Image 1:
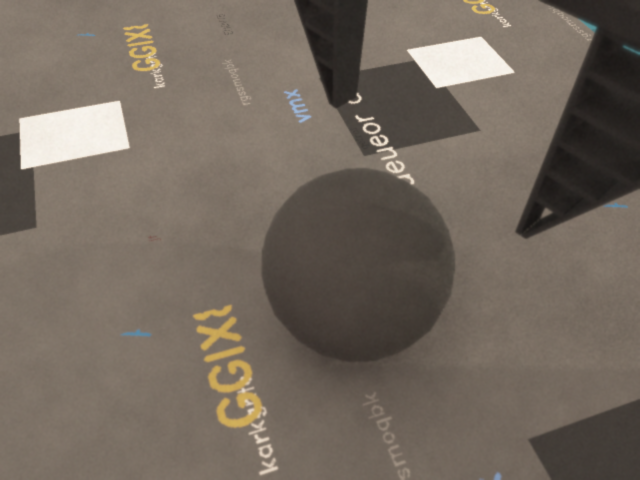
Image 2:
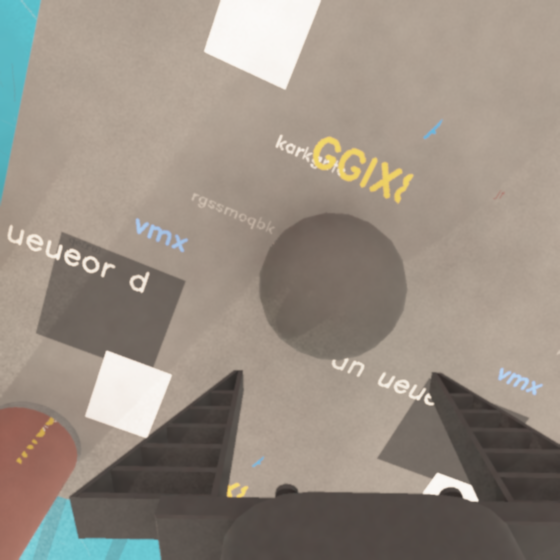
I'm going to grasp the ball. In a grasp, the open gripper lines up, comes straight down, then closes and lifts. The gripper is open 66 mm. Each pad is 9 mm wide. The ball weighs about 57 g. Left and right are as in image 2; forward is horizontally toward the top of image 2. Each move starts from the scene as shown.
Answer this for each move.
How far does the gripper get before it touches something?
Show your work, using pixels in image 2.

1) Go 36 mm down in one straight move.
Path of the gripper's tip: (336, 381) to (328, 333)
Height above the table: 55 mm to 18 mm
Nothing is in the way.
Answer: All the way

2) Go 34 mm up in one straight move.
Path of the gripper's tip: (336, 381) to (348, 451)
Height above the table: 55 mm to 89 mm
Nothing is in the way.
Answer: All the way

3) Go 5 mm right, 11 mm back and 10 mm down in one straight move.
Path of the gripper's tip: (336, 381) to (346, 392)
Height above the table: 55 mm to 45 mm
Nothing is in the way.
Answer: All the way
